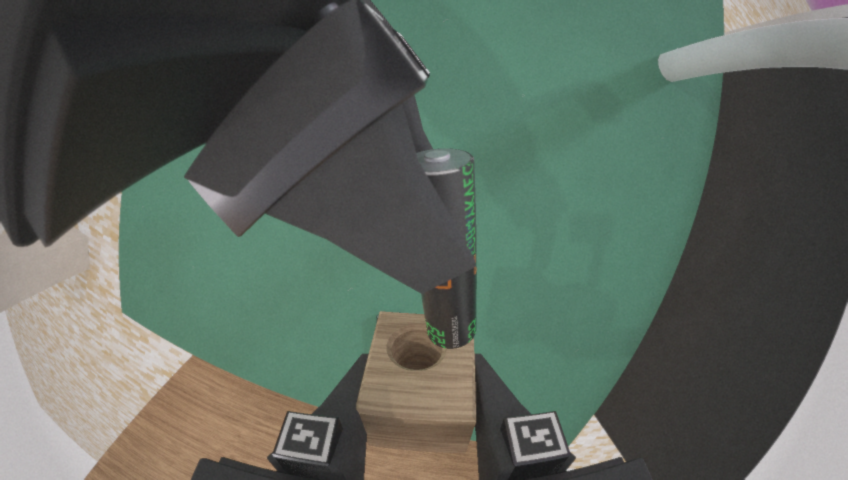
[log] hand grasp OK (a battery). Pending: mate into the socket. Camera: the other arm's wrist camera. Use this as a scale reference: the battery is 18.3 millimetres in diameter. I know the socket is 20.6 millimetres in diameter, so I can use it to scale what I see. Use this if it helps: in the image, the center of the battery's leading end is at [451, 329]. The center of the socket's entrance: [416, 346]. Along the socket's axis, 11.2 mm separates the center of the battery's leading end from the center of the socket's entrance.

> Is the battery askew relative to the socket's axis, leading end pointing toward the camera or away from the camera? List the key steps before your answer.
Leading end at [451, 329]
50 mm back along its center line: [442, 211]
If it were straight, that would be at [459, 207]
The difference has a component of 3.1 px toward the camera
At about 1.66 px/mm, that's 3.1 / 1.66 = 1.9 mm
Its rear end leans asin(1.9 / 50) = 2° that way, so its leading end points away from the camera
So: Away
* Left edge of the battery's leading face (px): [427, 330]
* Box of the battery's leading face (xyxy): [427, 311, 476, 349]
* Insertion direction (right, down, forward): [0.01, 0.84, 0.54]
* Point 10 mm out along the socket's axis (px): [416, 329]
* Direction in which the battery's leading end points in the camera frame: [0.11, 0.82, 0.56]
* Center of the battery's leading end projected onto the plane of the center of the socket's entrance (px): [450, 347]
